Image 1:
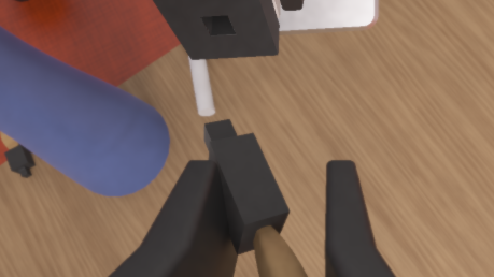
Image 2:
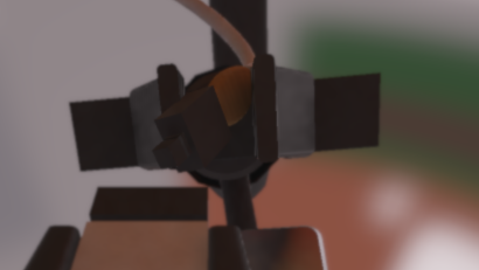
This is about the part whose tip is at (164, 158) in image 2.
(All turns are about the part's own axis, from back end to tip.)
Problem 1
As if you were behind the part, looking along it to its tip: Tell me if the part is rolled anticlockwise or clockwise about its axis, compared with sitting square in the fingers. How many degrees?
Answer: Clockwise, 18 degrees
